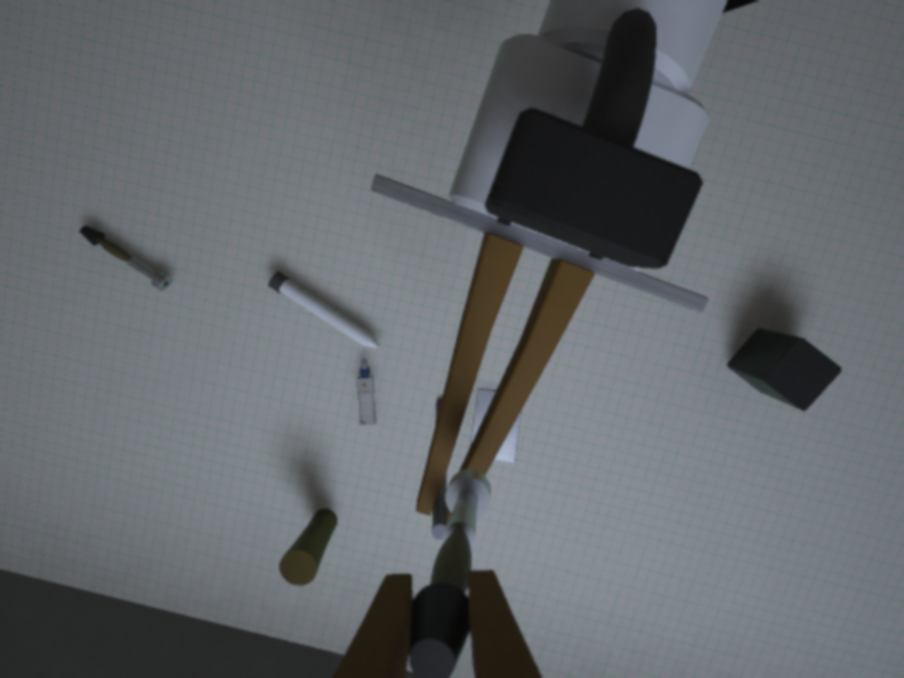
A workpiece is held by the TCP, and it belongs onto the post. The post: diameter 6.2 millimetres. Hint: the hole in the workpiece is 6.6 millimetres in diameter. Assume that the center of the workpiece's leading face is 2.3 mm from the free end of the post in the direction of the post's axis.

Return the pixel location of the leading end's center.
(469, 489)
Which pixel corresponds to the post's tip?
(439, 532)
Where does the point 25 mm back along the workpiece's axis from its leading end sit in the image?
(462, 520)
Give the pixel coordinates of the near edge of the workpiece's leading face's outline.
(469, 468)
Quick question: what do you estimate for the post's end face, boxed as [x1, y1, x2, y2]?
[431, 524, 448, 539]
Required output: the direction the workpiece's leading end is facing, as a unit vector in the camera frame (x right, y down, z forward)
[0.12, -0.08, 0.99]
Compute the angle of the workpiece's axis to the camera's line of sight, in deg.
22
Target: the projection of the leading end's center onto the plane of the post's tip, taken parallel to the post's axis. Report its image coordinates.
(469, 486)
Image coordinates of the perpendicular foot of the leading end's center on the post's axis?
(439, 535)
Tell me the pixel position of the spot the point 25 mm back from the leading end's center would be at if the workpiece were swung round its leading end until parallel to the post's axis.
(474, 527)
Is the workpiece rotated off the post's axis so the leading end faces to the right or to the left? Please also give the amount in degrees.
8° right
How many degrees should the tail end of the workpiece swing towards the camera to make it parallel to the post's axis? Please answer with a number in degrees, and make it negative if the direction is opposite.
-5
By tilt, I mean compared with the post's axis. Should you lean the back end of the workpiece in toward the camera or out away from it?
away
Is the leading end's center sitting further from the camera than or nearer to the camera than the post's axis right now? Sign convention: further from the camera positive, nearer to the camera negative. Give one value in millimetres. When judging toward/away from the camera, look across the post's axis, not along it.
-17.4
